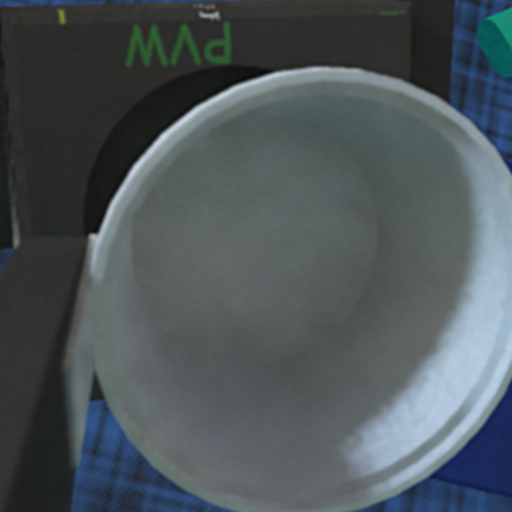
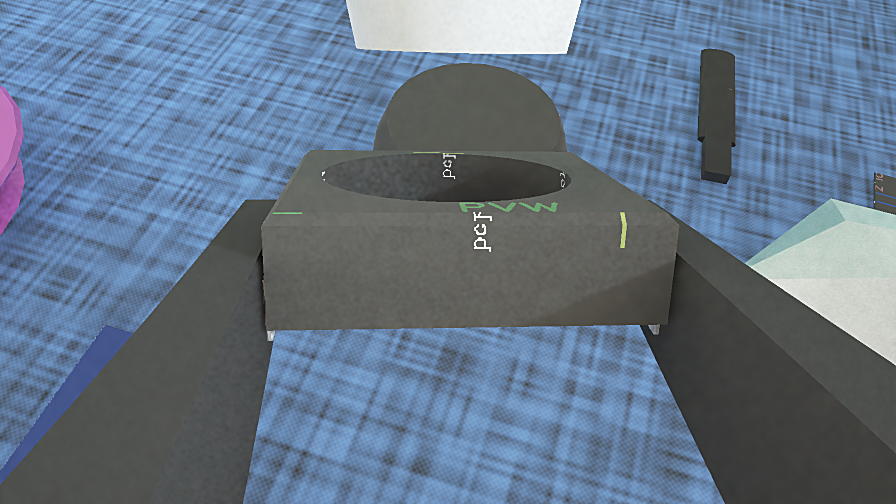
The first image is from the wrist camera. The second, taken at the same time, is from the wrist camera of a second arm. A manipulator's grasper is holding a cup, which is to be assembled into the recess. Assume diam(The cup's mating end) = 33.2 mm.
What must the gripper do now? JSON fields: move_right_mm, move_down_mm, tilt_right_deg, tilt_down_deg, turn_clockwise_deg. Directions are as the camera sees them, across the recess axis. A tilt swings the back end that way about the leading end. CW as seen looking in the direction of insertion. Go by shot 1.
{"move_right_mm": 1.8, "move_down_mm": 1.5, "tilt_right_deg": 0, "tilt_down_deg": 0, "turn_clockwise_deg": 0}
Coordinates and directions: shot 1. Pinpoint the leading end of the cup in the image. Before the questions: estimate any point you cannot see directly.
(255, 242)
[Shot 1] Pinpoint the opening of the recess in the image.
(233, 217)
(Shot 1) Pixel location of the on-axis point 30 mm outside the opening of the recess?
(291, 273)
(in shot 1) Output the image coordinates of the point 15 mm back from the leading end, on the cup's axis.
(288, 273)
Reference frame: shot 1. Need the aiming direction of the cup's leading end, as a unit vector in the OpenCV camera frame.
[-0.27, -0.32, 0.91]
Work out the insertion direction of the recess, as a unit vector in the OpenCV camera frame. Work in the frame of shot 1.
[-0.27, -0.32, 0.91]
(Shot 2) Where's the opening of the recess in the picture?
(446, 173)
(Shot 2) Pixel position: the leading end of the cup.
(461, 50)
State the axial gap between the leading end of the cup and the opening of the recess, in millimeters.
20.2
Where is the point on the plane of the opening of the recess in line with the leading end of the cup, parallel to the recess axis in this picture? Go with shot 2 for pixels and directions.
(458, 175)
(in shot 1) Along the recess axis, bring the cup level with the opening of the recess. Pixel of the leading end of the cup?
(220, 208)
